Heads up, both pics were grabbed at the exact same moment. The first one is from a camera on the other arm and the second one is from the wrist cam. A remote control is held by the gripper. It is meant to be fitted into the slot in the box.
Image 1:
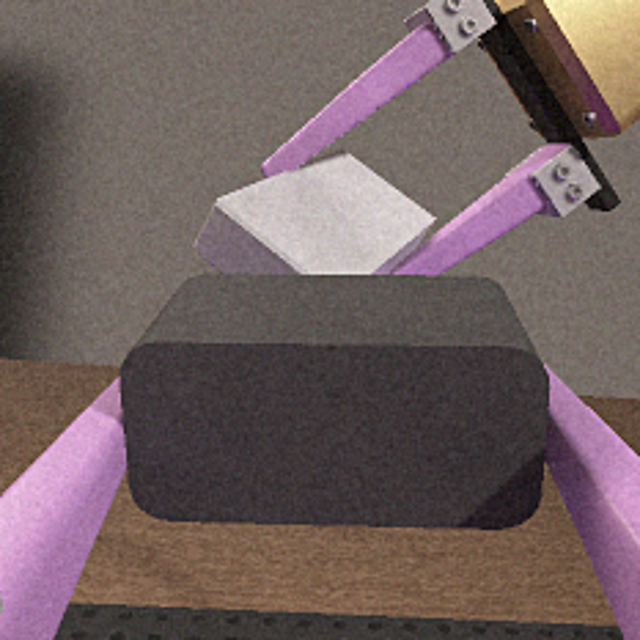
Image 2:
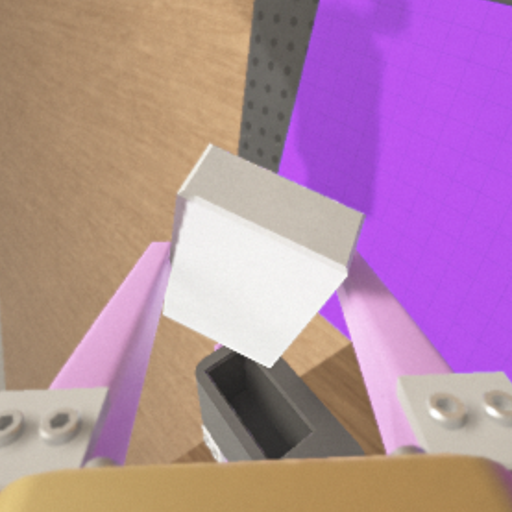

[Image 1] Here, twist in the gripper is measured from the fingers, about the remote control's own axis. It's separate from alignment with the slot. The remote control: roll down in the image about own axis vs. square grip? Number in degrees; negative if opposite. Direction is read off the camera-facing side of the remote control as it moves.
-25
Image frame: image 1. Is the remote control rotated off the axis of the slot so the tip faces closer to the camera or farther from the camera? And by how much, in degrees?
farther, 9°
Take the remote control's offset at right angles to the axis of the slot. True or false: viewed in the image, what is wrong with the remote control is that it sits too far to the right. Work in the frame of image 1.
False
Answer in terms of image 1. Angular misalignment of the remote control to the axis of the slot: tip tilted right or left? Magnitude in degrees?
left, 21°
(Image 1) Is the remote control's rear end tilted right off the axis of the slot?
yes
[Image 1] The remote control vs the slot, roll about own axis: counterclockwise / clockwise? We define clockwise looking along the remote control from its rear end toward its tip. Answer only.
counterclockwise
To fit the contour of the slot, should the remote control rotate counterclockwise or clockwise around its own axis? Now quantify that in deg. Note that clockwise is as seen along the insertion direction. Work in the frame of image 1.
clockwise, 32°
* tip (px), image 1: [261, 273]
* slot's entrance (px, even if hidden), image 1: [305, 339]
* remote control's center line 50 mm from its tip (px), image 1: [341, 223]
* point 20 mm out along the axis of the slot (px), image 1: [312, 304]
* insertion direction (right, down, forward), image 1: [-0.05, 0.25, -0.97]
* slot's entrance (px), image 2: [257, 398]
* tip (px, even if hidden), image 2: [225, 319]
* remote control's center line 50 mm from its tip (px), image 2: [250, 260]
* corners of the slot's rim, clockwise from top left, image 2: [207, 371], [244, 347], [312, 429], [273, 462]
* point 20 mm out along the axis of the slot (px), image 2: [256, 367]
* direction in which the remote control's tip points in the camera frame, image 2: [-0.19, 0.60, 0.78]
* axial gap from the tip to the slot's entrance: 34.3 mm
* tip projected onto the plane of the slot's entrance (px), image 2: [230, 375]
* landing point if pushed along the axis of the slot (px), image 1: [237, 325]
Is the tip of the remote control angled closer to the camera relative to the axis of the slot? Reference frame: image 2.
no
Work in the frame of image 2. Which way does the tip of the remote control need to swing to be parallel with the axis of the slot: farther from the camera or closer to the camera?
closer
